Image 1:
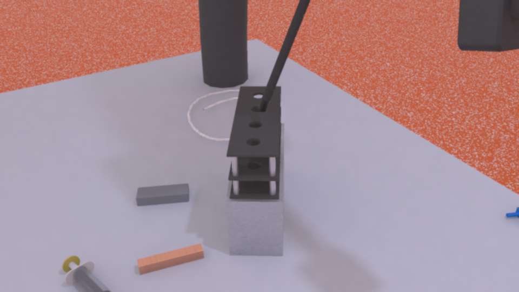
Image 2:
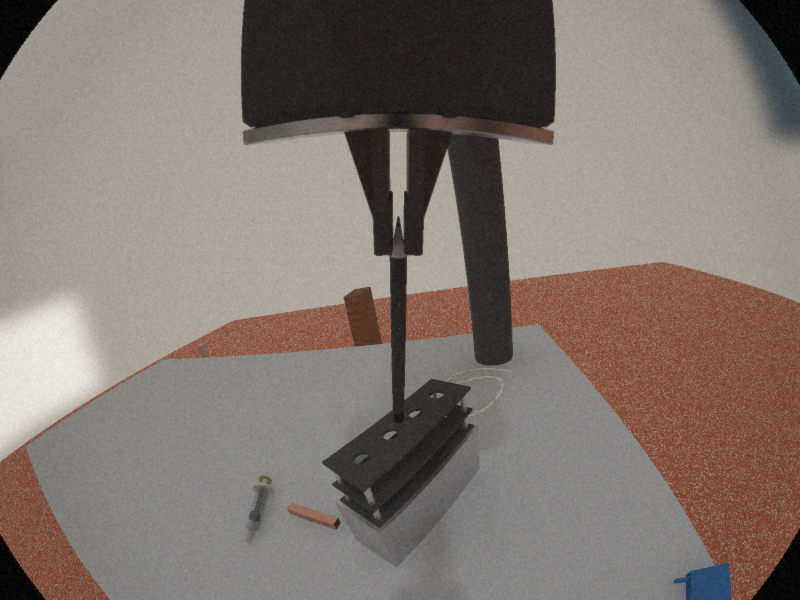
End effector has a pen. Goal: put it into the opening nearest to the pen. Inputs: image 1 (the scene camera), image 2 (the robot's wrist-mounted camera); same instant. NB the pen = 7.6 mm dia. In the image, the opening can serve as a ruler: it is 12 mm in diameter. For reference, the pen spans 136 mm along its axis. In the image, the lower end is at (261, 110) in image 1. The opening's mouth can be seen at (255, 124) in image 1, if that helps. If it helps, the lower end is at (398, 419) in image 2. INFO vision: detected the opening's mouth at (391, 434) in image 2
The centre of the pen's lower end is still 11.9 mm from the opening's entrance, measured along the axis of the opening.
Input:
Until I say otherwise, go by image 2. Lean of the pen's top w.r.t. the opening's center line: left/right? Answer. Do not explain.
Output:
Right
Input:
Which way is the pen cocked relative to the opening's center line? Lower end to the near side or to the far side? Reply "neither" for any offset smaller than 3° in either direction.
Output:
Far side
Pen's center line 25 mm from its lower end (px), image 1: (270, 87)
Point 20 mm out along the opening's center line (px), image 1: (254, 104)
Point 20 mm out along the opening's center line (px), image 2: (385, 412)
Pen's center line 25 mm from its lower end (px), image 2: (398, 397)
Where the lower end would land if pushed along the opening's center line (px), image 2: (401, 432)
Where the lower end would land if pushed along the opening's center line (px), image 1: (262, 121)
